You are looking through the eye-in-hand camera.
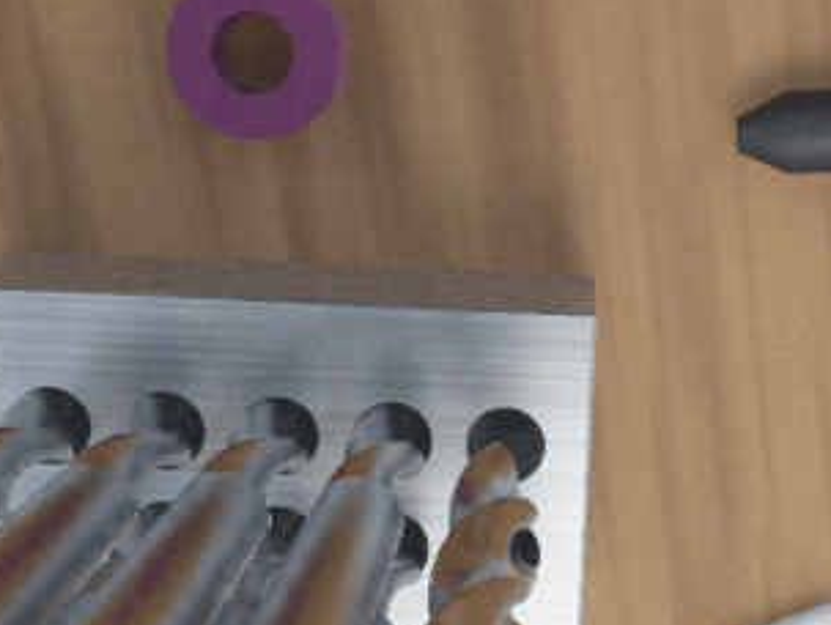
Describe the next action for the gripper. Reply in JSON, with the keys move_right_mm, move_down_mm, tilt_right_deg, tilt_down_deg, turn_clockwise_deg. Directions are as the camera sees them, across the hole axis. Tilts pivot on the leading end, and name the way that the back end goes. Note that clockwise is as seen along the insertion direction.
{"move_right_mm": 0.1, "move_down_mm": 0.1, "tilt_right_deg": 0, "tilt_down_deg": 0, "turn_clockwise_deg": 0}
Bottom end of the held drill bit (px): (498, 482)
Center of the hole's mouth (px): (505, 446)
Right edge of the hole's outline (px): (545, 445)
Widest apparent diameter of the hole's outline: 80 px
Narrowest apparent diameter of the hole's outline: 77 px
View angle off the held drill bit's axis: 16°
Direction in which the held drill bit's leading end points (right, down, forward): [-0.01, -0.22, 0.98]
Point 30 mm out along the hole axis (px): (494, 511)
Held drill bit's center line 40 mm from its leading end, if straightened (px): (480, 594)
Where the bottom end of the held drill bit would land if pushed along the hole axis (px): (504, 445)
